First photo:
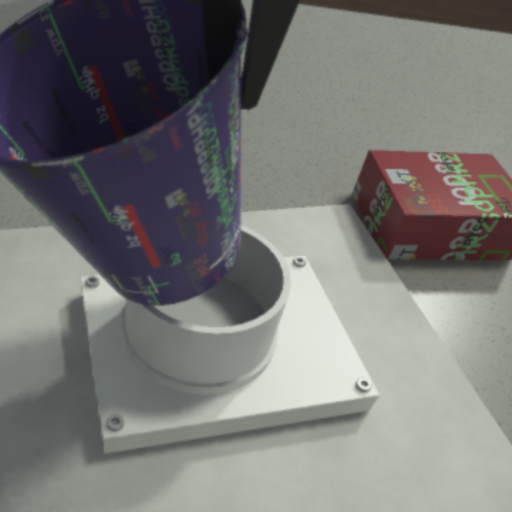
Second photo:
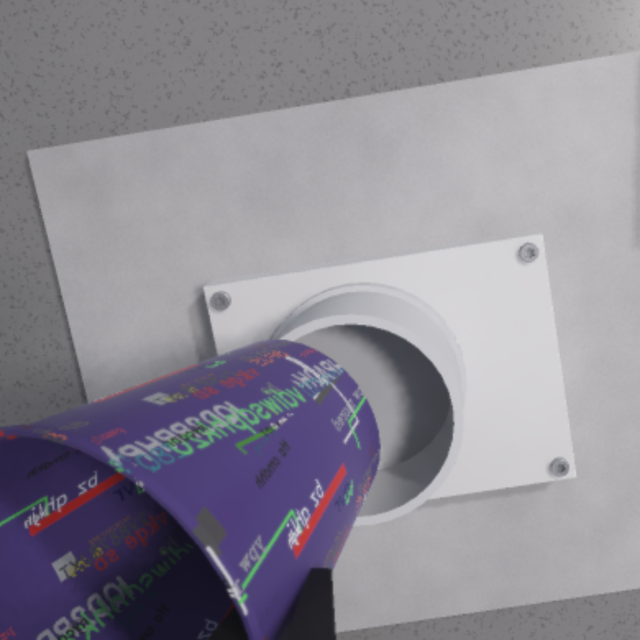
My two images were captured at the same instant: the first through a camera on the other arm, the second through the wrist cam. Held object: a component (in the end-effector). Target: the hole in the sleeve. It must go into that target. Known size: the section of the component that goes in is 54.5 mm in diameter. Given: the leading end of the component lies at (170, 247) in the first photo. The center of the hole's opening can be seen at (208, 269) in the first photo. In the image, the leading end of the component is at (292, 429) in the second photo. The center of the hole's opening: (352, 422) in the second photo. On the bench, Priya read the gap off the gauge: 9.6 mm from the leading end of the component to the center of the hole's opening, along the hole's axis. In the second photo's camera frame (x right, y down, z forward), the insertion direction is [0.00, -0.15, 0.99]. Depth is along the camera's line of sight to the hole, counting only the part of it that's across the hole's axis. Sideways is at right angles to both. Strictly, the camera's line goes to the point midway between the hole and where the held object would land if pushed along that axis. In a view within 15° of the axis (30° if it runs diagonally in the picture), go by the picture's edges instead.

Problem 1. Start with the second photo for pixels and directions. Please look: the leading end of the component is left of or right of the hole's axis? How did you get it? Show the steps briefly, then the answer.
Leading end at (292, 429), hole at (352, 422)
Gap along the axis ≈ 9.6 mm
Pushed straight in, it lands at (299, 416)
Its miss has a component of 51.9 px left
Scale that way ≈ 3.36 px/mm
Offset = 51.9 / 3.36 = 15.4 mm
Answer: left
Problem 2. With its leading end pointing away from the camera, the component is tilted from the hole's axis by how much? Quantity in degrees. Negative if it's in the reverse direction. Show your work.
Leading end at (292, 429)
50 mm back along its center line: (174, 538)
If it were straight, that would be at (244, 523)
The difference has a component of 48.0 px farther from the camera
At about 4.23 px/mm, that's 48.0 / 4.23 = 11.3 mm
Its rear end leans asin(11.3 / 50) = 13° that way, so its leading end points closer to the camera
Answer: -13
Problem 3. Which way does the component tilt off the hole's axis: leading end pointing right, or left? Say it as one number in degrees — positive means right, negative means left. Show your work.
Leading end at (292, 429)
50 mm back along its center line: (174, 538)
If it were straight, that would be at (244, 523)
The difference has a component of 60.6 px left
At about 4.63 px/mm, that's 60.6 / 4.63 = 13.1 mm
Its rear end leans asin(13.1 / 50) = 15° that way, so its leading end points right
Answer: 15
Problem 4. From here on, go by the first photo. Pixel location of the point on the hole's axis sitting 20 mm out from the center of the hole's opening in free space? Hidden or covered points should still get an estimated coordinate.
(215, 230)
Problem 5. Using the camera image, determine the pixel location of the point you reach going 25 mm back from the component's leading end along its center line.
(151, 199)
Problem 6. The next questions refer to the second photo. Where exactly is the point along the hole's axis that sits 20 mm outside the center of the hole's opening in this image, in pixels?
(343, 451)
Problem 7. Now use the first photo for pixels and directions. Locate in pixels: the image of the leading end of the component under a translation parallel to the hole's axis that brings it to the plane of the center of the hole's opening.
(168, 265)
